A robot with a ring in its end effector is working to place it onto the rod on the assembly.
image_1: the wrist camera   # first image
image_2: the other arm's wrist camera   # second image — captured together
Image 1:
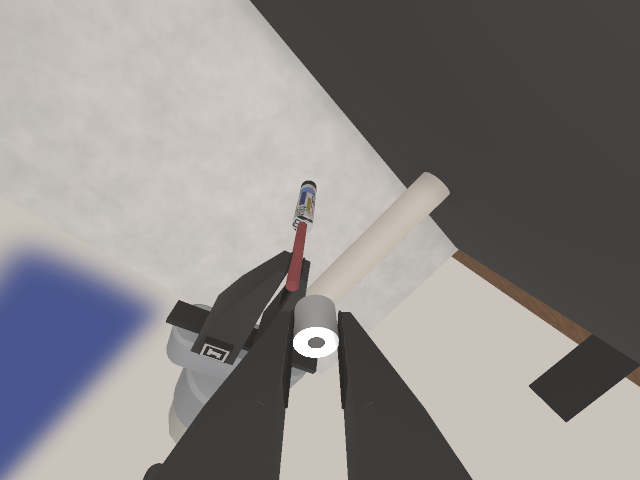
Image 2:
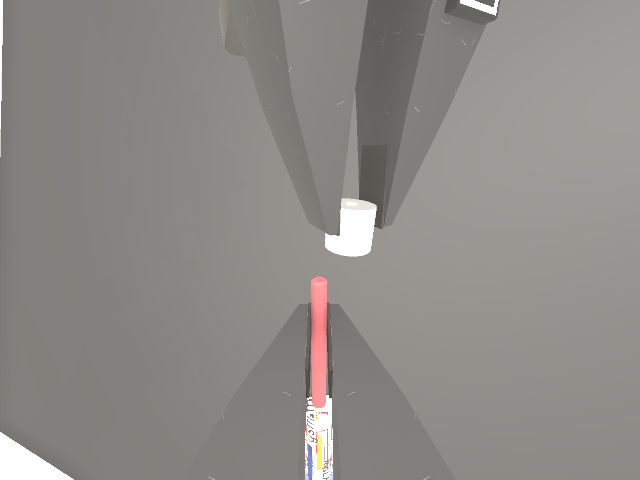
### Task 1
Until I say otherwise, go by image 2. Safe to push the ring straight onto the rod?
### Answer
Not yet. Tilt the ring's back end 4° left, pivoting on its leading end. Shift the ring 10.7 mm left and 4.2 mm towards the camera. Then slide it straight on.
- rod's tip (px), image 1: (291, 287)
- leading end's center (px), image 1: (315, 309)
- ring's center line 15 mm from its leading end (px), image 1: (316, 338)
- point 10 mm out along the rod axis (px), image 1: (289, 302)
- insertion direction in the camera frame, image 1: [0.02, -0.47, 0.88]
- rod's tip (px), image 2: (319, 279)
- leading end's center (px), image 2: (347, 247)
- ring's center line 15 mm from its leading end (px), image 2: (351, 209)
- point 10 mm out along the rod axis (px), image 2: (319, 255)
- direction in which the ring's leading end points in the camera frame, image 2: [-0.07, 0.94, 0.33]
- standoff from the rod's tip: 12.0 mm
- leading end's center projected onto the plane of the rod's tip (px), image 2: (346, 274)
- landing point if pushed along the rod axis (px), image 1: (316, 291)
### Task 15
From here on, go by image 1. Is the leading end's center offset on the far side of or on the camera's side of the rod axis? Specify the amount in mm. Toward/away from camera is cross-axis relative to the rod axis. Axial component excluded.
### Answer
far side, 0.6 mm
